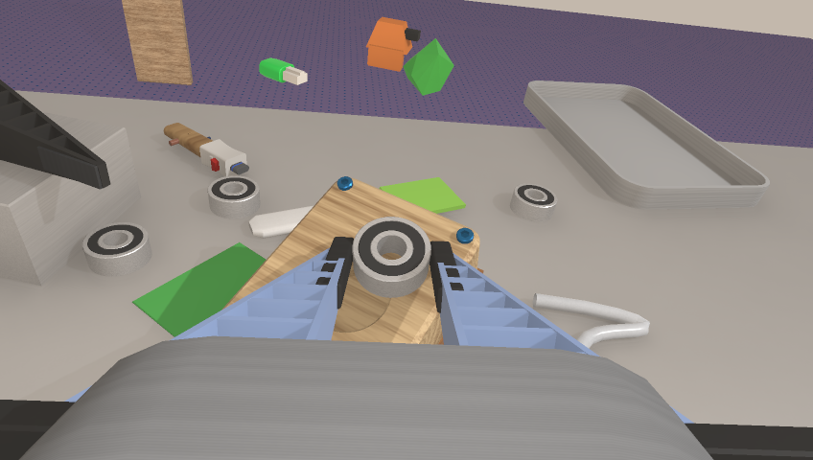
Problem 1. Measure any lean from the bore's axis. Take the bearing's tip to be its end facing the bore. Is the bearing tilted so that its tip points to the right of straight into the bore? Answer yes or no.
no

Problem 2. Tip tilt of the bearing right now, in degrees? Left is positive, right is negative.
+6°

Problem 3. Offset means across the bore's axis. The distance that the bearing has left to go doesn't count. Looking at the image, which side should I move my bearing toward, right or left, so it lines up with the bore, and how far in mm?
Left, 15 mm

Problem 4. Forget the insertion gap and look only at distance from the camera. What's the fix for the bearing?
Move it toward the camera.
